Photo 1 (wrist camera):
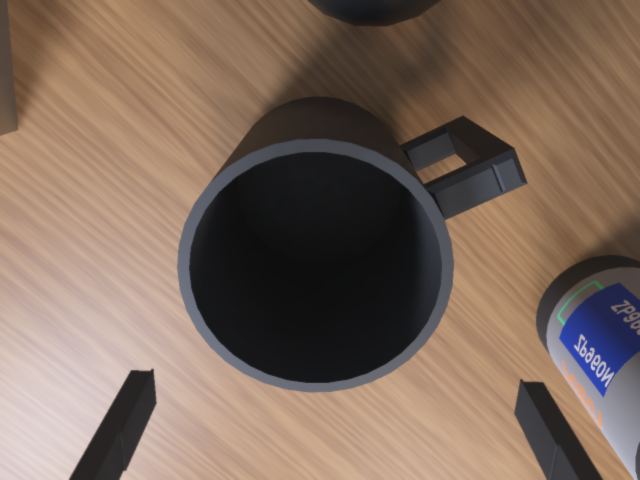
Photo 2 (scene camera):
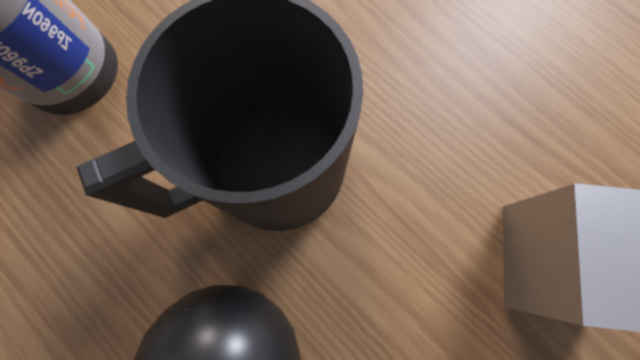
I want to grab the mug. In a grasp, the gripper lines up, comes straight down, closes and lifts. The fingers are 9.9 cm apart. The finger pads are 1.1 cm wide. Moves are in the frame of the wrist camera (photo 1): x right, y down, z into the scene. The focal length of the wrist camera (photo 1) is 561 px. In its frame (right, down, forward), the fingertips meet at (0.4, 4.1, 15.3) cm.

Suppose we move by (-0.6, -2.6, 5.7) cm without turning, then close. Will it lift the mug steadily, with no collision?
Yes.

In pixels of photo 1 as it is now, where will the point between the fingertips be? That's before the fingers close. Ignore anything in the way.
(315, 280)

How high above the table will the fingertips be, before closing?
6.0 cm

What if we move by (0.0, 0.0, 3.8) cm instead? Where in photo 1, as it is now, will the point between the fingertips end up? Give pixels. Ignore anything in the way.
(333, 361)

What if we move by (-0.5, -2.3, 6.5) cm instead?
(317, 286)

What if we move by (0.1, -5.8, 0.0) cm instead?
(340, 177)

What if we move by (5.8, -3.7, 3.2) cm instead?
(508, 252)

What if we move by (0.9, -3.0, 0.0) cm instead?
(368, 280)

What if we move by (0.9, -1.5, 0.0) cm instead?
(368, 335)

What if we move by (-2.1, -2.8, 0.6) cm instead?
(263, 286)
